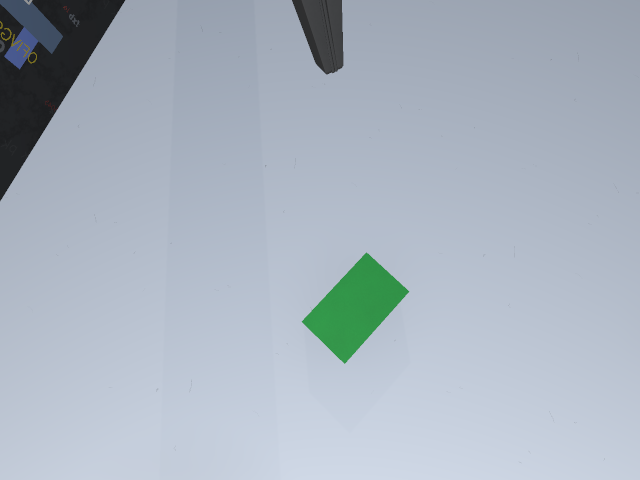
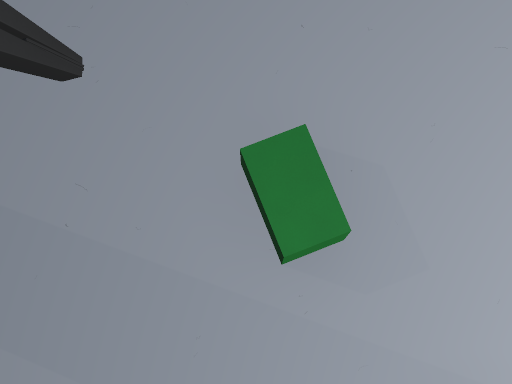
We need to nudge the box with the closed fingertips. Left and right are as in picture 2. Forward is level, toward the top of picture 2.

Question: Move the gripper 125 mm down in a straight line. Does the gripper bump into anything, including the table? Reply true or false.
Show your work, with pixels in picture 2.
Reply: Path of the gripper's tip: [74, 70] to [132, 160]
Height above the table: 147 mm to 21 mm
Nothing is in the way.
Answer: false
